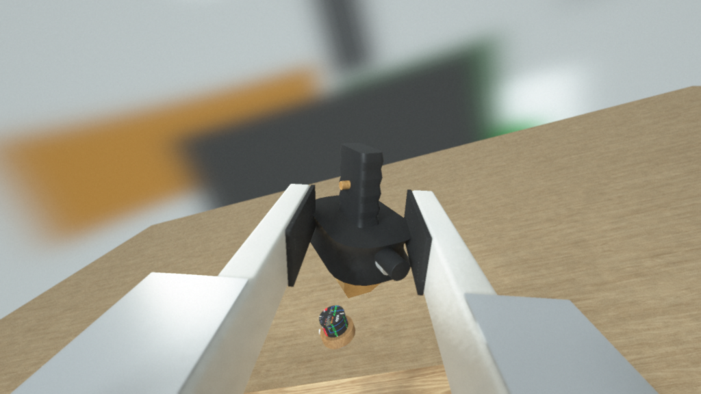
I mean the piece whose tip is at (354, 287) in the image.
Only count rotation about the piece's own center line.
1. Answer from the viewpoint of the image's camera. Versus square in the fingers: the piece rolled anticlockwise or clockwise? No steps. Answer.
anticlockwise
